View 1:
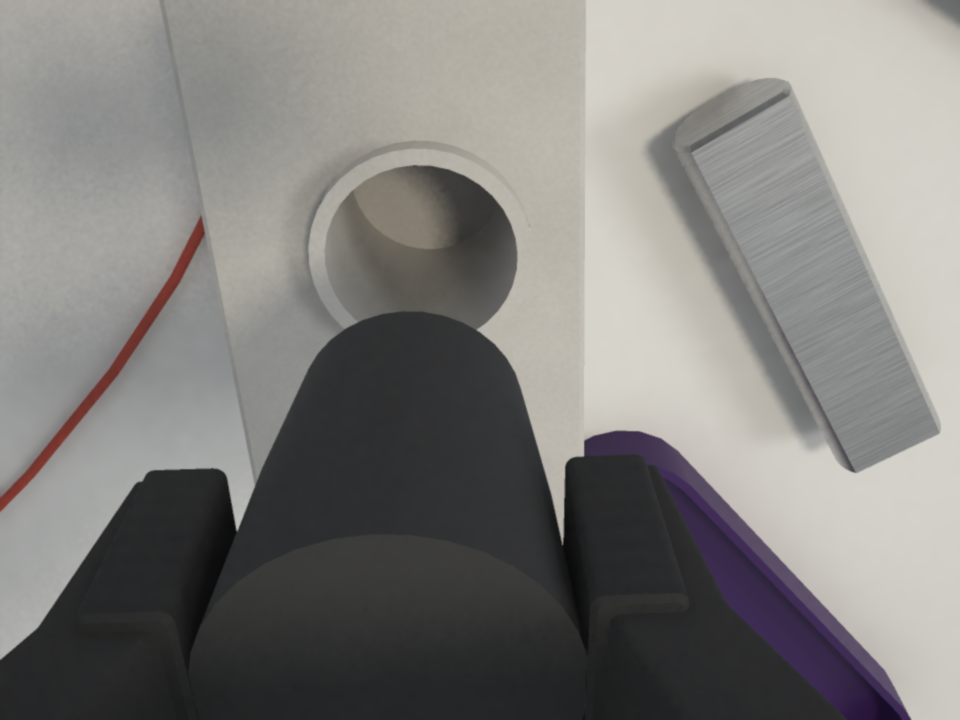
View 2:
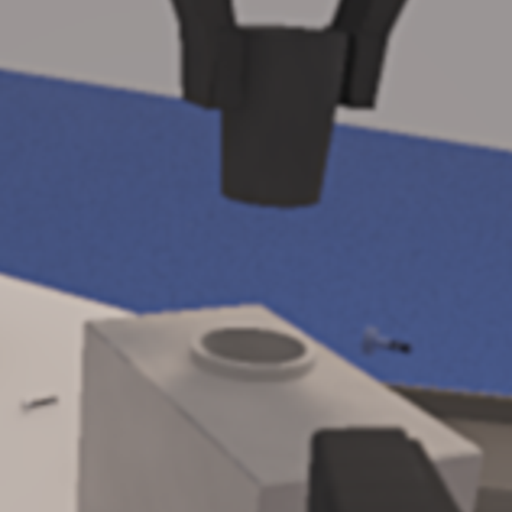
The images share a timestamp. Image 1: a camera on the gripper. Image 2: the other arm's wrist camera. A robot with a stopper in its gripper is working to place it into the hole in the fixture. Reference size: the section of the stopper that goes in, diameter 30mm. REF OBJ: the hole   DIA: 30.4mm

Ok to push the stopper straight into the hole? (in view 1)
Not yet. Shift the stopper 2.1 mm nearer to the camera. Then guide it straight in.

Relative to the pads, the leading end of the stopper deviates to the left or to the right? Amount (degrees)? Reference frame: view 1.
0°

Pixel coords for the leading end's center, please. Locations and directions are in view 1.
(412, 411)

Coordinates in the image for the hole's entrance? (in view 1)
(421, 259)

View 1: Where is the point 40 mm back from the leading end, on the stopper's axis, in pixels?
(393, 661)

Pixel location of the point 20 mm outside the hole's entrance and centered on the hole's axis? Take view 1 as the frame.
(417, 313)

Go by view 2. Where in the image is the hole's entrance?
(253, 345)

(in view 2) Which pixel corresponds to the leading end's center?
(270, 196)

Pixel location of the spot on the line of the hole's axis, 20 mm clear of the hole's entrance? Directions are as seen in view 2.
(259, 276)

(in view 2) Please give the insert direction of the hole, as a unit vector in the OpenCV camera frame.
[-0.06, 0.94, 0.33]

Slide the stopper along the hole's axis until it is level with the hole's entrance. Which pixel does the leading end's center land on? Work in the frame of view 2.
(257, 347)

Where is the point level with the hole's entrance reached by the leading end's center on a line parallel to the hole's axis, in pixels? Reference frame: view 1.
(422, 272)

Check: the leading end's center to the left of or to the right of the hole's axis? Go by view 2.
Right
